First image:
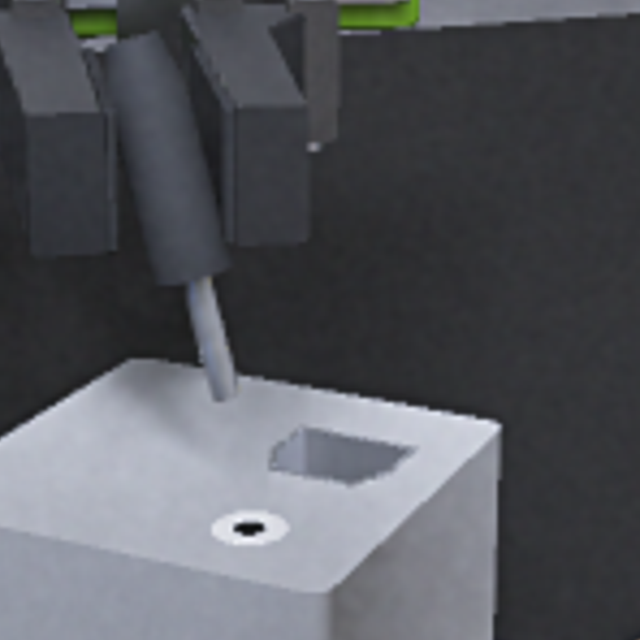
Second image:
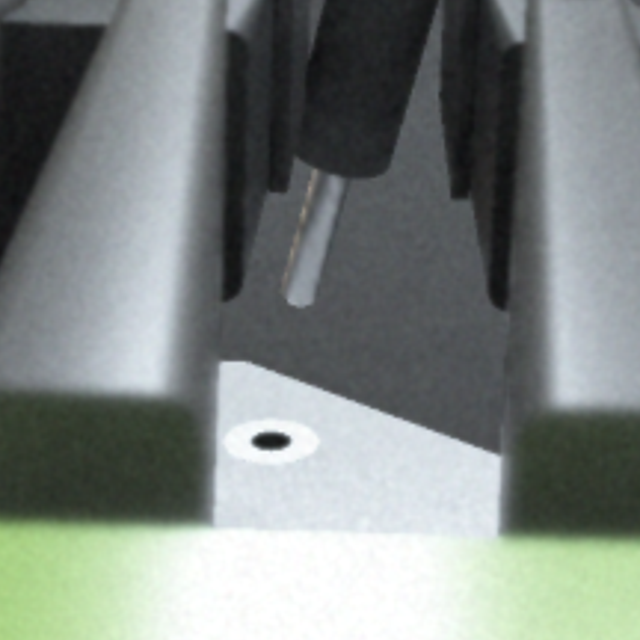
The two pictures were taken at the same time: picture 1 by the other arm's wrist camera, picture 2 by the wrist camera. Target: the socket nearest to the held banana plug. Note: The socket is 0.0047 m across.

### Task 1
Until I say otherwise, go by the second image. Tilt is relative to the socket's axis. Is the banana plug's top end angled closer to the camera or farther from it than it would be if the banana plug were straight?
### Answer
It's angled closer to the camera.
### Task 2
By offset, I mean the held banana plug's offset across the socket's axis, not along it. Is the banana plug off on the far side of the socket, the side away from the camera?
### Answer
No
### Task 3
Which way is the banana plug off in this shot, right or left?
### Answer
It's off to the right.
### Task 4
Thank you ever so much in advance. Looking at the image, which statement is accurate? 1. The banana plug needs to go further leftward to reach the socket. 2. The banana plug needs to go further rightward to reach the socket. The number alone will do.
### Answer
1
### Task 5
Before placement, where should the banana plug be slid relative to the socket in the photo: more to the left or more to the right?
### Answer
It should be slid more to the left.
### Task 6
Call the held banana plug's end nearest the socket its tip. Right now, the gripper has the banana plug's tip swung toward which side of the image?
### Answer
Left
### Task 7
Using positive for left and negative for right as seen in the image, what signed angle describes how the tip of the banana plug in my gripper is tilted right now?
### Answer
12°
